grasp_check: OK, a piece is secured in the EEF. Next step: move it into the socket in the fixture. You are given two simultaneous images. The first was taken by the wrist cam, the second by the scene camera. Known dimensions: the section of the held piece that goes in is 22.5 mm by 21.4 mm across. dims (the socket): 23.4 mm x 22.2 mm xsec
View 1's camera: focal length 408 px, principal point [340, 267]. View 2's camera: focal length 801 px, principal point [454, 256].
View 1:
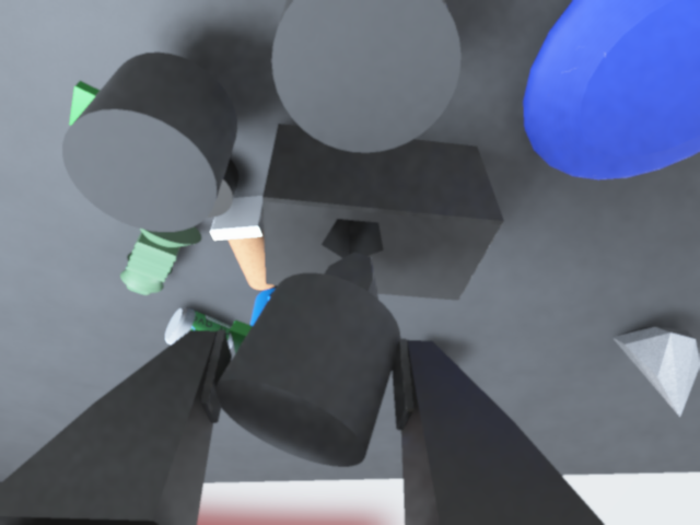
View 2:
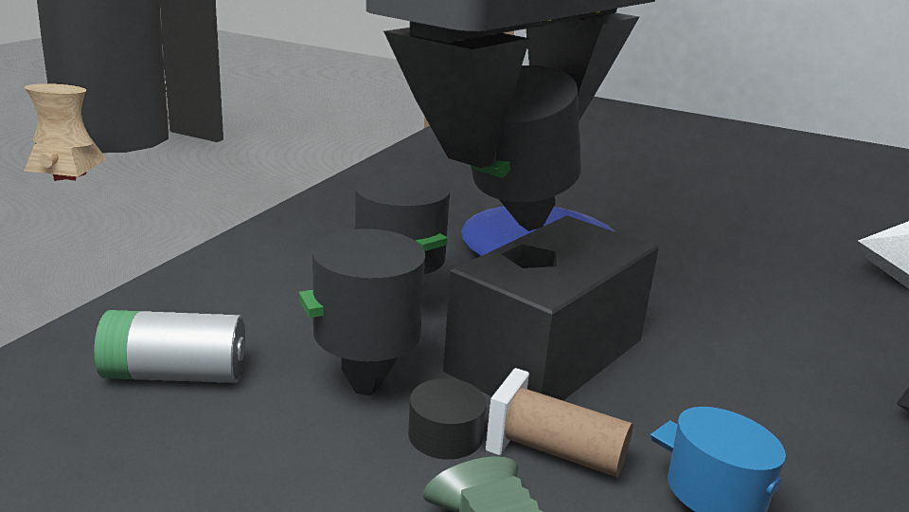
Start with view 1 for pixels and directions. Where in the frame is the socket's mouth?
[353, 240]
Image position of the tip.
[361, 262]
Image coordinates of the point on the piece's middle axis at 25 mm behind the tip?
[335, 319]
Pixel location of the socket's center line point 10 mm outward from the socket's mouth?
[354, 261]
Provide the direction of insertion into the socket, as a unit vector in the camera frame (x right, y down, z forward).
[0.01, -0.76, 0.65]
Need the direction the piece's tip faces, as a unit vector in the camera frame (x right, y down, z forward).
[0.34, -0.69, 0.64]
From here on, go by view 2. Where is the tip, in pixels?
[532, 223]
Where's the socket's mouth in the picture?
[531, 256]
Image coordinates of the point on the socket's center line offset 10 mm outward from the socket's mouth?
[534, 233]
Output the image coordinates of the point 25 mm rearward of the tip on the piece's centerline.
[526, 172]
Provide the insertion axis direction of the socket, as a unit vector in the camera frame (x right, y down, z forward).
[-0.07, 0.90, 0.42]
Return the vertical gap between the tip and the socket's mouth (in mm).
13.0
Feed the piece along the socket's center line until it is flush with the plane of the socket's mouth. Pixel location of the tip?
[528, 253]
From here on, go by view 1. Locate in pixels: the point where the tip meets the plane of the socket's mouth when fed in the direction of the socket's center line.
[360, 235]
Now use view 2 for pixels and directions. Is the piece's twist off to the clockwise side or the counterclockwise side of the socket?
counterclockwise
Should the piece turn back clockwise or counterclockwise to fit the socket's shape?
clockwise
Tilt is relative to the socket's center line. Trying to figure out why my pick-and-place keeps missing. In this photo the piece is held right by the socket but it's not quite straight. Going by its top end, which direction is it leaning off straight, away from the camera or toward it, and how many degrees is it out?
Toward the camera, 16°
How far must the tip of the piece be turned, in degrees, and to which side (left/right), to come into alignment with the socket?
10 degrees, left
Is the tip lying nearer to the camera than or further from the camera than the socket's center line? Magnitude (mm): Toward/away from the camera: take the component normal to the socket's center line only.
3.1 mm further
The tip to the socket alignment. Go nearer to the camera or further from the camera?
nearer
